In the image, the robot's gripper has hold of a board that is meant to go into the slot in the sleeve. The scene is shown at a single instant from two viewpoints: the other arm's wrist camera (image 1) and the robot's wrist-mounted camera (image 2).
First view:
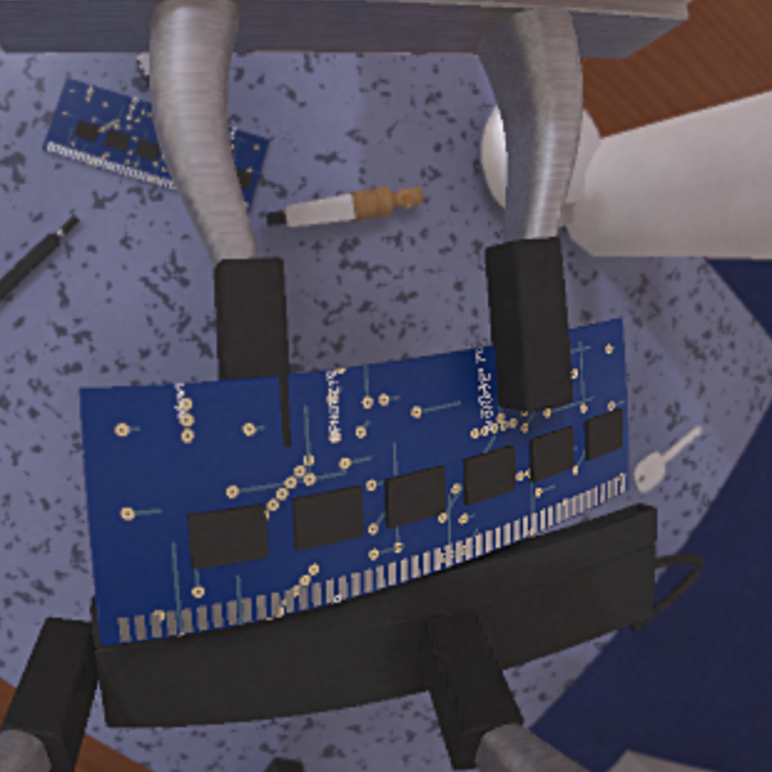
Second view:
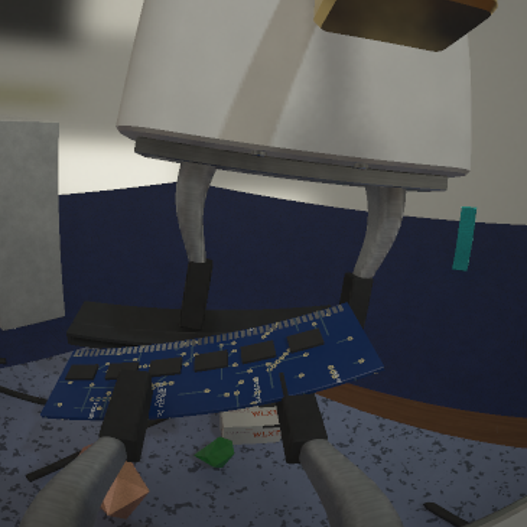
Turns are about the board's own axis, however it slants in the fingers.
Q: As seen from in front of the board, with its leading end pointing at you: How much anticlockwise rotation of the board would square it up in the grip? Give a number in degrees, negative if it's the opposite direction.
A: 14
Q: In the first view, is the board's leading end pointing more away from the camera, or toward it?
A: Away
